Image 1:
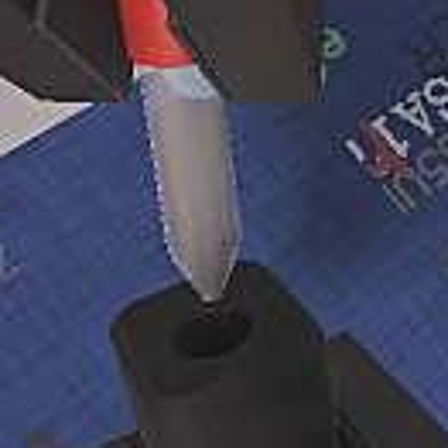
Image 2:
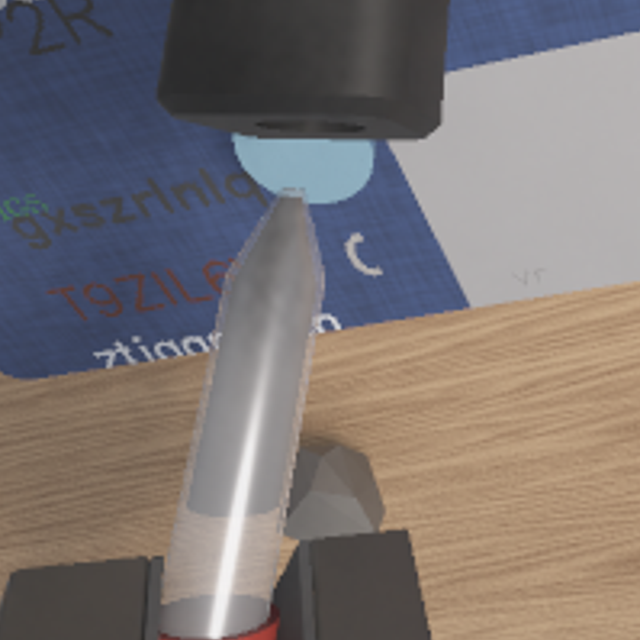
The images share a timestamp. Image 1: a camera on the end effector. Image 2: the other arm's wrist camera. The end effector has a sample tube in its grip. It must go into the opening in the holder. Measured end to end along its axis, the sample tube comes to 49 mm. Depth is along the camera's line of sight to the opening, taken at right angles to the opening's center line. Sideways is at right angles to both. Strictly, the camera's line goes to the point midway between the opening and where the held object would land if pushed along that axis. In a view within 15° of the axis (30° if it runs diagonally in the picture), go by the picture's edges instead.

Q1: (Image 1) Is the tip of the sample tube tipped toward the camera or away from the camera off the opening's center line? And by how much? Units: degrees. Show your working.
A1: If it were straight, the sample tube would be seen about 54° from end-on
It's seen about 52° from end-on
Its tail end leans 54 - 52 = 2° toward the camera, so its tip points away from the camera
Final answer: Away, 2 deg
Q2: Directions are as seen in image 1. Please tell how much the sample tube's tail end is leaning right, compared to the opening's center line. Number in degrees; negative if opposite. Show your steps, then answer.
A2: Tip at (212, 296)
30 mm back along its center line: (184, 91)
If it were straight, that would be at (165, 91)
The difference has a component of 17.9 px right
At about 9.0 px/mm, that's 17.9 / 9.0 = 2.0 mm
Its tail end leans asin(2.0 / 30) = 4° that way, so its tip points left
Final answer: 4
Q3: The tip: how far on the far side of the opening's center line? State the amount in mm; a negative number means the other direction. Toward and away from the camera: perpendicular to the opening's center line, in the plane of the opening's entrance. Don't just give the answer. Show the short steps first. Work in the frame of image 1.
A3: Image 1: tip at (212, 296), opening at (212, 330)
Image 2: tip at (293, 188), opening at (311, 127)
Let g be the gap along the axis, d the offset away from image 1's camera, and s the offset to the right in image 1
s ≈ 1.0 mm
In image 1 it looks 4.3 mm out along the axis: 0.79 g + 0.62 d = 4.3
In image 2 it looks 6.1 mm out along the axis: 0.99 g + 0.1 d + 0.01 s = 6.1
Solving: g = 6.3 mm, d = -1.0 mm
Final answer: -1.0
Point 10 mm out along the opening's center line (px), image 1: (198, 270)
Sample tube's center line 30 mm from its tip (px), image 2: (226, 541)
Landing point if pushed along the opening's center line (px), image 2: (300, 125)
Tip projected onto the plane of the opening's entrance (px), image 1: (220, 332)
